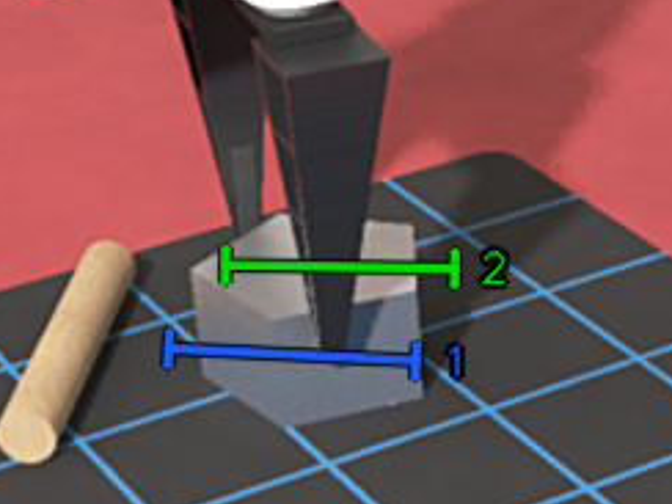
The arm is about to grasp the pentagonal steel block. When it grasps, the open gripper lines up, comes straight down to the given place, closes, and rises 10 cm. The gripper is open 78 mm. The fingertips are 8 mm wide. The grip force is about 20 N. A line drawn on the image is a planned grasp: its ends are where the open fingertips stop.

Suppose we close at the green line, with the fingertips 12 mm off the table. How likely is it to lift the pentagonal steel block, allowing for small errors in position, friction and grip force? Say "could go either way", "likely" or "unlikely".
unlikely
